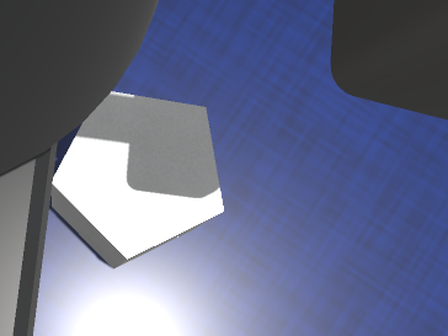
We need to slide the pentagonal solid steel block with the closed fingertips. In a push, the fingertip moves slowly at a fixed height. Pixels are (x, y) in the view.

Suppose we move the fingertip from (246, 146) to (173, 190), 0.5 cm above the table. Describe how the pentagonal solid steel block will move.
It slides, and turns clockwise by about 15° (seen from above).
